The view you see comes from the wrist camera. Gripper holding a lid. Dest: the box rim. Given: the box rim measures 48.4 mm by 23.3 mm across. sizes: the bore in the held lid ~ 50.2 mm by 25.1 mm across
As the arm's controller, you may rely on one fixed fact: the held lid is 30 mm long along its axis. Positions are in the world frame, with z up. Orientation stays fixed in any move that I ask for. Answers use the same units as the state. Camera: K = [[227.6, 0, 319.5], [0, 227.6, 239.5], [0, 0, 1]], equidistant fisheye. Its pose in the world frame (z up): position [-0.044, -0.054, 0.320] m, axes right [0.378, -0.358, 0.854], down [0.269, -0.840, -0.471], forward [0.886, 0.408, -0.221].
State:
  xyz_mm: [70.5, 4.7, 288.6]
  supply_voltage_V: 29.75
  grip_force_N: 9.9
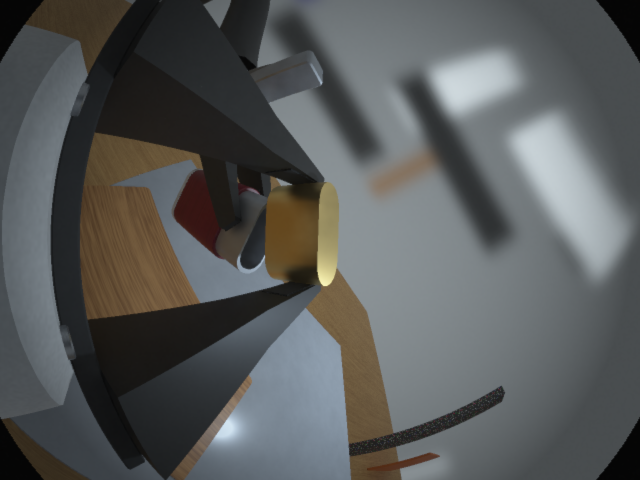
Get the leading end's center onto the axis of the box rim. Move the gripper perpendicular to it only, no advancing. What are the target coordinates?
[72.3, -0.2, 282.2]
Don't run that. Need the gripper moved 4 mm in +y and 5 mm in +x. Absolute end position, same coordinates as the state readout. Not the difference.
[75.5, 8.7, 288.6]
